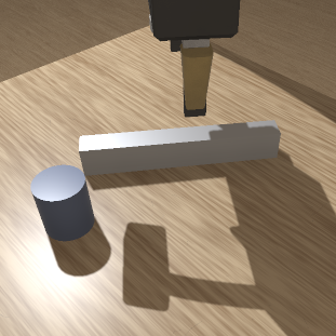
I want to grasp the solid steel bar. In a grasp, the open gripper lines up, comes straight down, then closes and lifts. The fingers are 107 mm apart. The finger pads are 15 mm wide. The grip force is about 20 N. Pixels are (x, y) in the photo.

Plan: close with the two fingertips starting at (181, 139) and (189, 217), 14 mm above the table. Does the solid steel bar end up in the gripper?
Yes.
